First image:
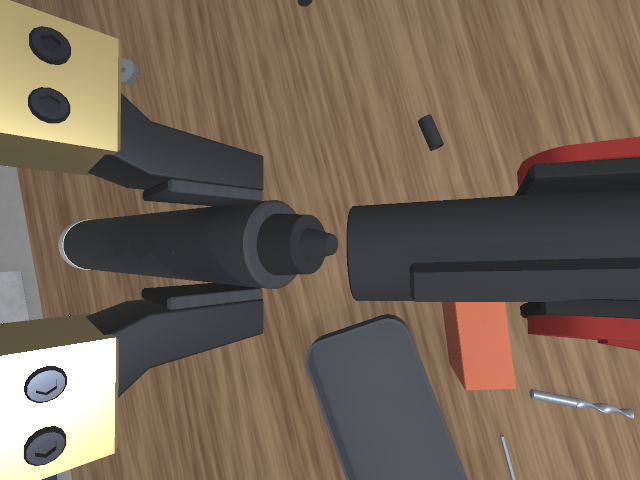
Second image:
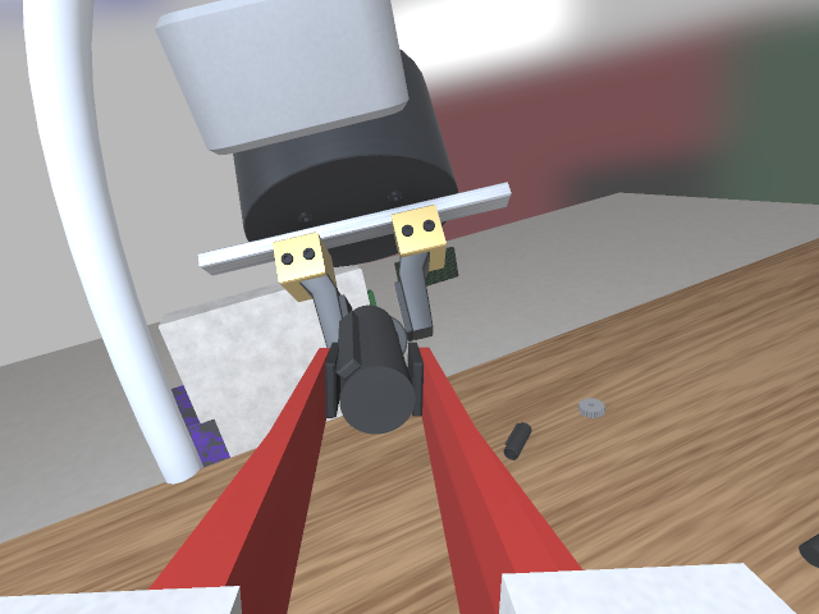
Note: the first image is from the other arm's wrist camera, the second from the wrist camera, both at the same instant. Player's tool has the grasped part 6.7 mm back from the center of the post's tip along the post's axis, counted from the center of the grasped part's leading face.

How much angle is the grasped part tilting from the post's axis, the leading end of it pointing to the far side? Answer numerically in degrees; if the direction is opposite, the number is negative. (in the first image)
-22.6
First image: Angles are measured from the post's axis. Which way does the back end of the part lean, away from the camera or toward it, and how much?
Away from the camera, 22.6 degrees.
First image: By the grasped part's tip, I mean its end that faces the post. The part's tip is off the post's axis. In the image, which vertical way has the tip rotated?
Down
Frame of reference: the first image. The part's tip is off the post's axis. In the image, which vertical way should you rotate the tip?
Up
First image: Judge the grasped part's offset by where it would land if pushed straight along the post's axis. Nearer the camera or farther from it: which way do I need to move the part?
Farther from it.
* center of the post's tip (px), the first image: [332, 244]
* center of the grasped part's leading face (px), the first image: [353, 253]
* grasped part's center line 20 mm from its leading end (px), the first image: [486, 249]
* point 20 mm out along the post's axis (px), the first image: [443, 244]
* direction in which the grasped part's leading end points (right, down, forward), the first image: [-0.97, 0.04, 0.24]
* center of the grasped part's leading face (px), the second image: [368, 329]
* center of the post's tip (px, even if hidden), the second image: [377, 340]
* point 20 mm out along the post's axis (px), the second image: [372, 340]
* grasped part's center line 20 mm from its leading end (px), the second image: [372, 356]
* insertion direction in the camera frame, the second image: [-0.01, 0.08, 1.00]
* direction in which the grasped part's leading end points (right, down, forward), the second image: [-0.13, -0.29, 0.95]
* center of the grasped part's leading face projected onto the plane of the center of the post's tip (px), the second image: [370, 330]
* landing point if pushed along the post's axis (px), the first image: [320, 252]
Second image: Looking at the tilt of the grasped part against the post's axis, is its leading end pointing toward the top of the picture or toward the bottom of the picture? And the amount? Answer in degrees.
21.4° up
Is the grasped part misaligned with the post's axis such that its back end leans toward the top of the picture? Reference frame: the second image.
no
